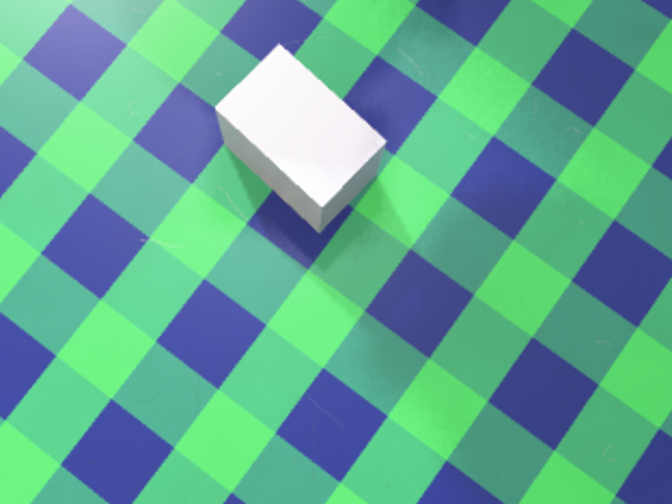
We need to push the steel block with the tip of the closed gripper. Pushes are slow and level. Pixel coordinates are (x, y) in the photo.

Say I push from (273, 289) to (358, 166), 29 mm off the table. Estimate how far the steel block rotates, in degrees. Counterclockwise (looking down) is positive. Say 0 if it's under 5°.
47
